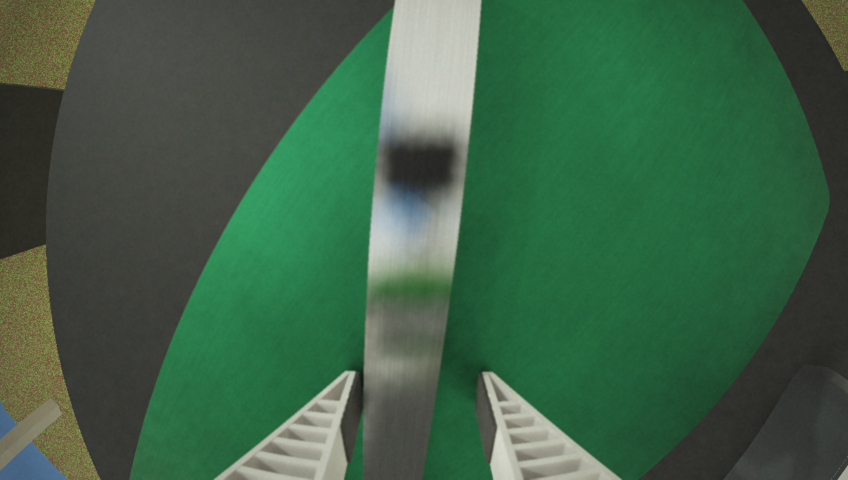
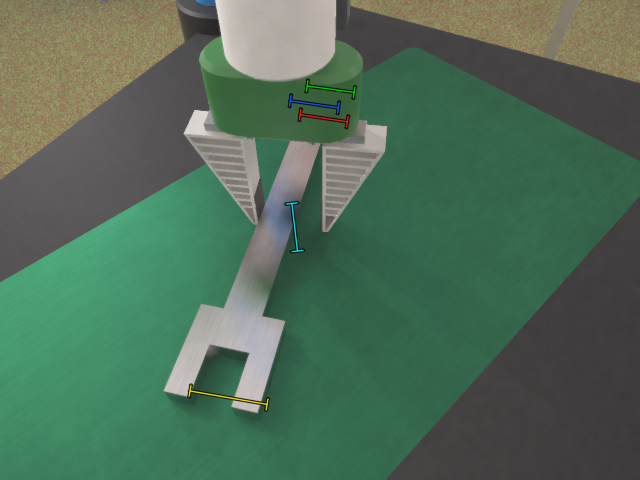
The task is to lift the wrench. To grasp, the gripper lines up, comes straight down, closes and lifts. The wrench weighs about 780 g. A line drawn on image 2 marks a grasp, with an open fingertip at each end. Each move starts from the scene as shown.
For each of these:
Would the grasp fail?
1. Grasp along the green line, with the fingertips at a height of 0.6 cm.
Yes
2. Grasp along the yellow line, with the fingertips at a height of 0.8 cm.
Yes
